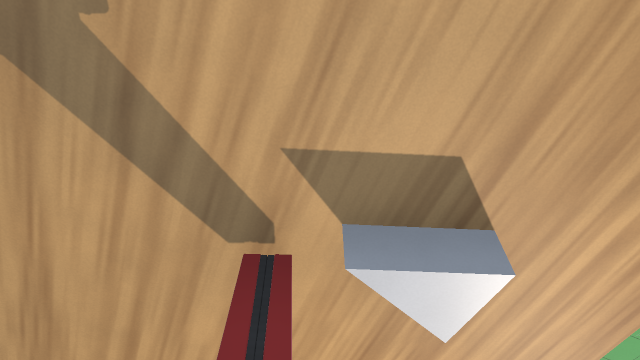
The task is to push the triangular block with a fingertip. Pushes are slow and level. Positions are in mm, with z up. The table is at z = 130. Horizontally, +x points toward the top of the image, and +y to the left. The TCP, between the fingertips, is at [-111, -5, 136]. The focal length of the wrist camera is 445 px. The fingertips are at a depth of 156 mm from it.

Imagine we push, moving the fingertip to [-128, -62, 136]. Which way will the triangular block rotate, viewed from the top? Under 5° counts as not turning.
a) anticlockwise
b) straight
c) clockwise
a
